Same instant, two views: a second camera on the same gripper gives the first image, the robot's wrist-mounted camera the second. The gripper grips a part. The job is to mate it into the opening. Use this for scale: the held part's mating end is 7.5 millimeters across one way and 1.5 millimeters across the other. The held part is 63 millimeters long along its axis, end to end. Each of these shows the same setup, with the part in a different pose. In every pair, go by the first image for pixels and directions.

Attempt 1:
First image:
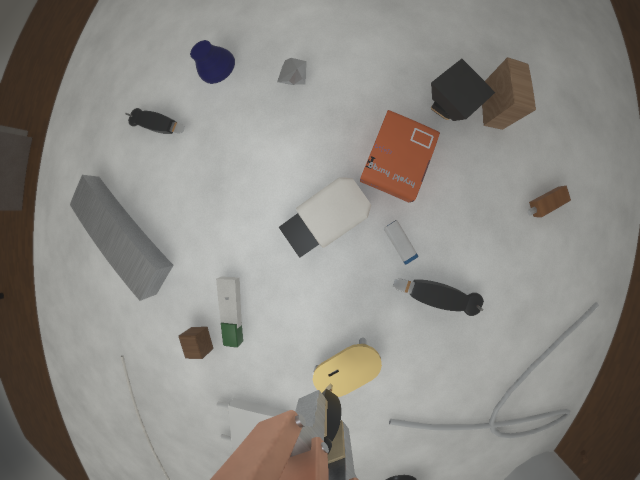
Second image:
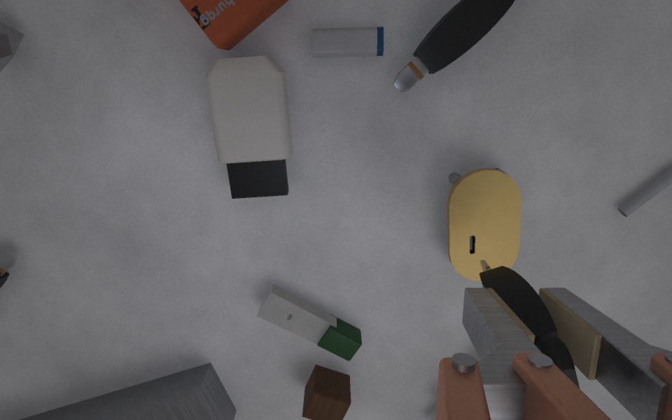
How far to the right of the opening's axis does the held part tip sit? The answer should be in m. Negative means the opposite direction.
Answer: -0.002

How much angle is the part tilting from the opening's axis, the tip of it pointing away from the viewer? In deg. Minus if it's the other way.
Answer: 2

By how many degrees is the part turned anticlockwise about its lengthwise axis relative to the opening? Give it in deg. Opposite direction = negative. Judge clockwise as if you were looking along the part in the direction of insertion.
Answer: 15

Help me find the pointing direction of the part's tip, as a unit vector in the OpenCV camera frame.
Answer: [0.11, -0.04, 0.99]

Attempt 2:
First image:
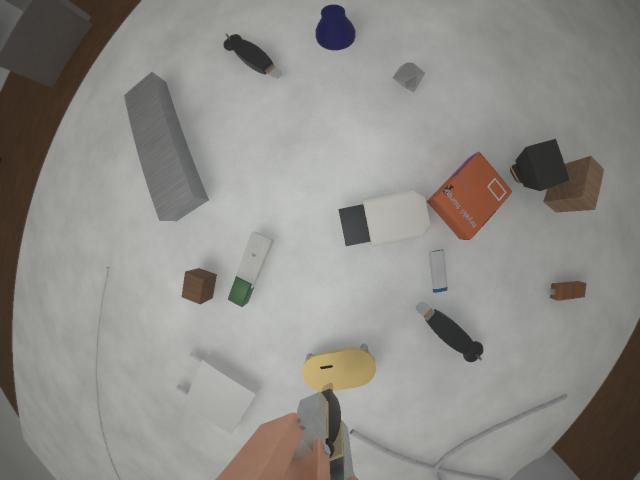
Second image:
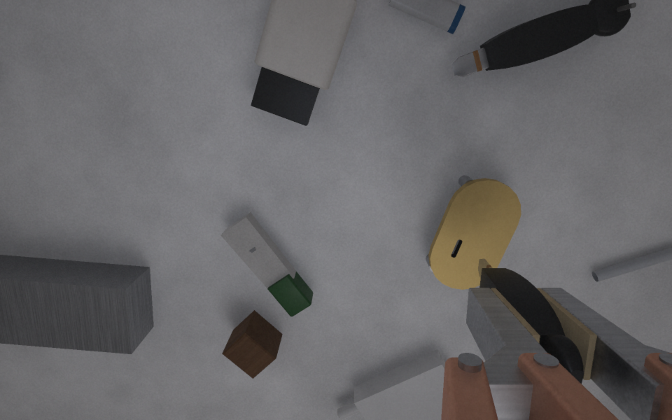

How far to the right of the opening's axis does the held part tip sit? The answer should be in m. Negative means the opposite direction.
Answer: 0.003

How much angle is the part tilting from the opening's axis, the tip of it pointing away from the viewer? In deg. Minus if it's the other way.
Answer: -2

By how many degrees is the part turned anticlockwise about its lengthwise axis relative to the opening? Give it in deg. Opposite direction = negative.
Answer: 18

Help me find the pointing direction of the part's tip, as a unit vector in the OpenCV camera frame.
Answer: [0.11, -0.07, 0.99]
